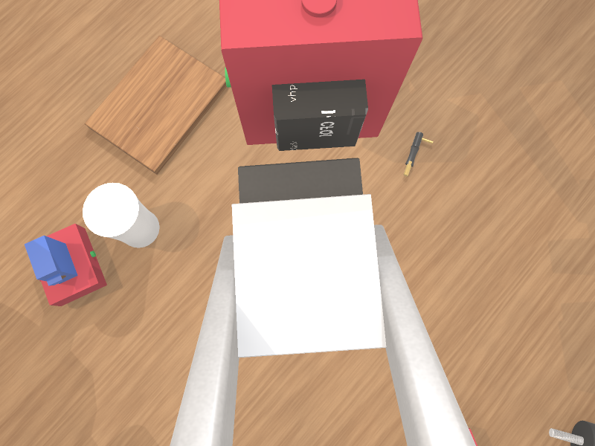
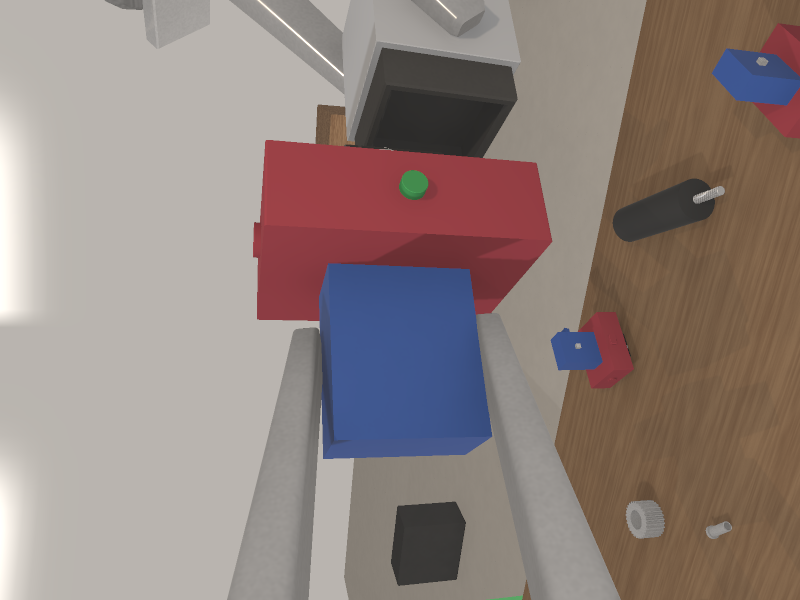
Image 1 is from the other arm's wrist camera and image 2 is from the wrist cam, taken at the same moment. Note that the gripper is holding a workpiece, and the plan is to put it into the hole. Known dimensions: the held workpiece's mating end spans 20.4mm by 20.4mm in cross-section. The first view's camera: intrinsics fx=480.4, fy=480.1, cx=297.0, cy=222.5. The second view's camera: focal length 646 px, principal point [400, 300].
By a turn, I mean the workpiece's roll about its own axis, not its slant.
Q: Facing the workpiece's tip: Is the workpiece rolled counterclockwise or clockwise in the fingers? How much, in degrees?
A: 15° counterclockwise

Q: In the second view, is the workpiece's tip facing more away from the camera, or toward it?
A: Away

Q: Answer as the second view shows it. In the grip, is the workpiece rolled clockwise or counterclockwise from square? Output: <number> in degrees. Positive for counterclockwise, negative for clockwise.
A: -15

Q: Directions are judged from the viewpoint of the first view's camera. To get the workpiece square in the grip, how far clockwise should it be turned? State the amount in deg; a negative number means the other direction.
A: 15
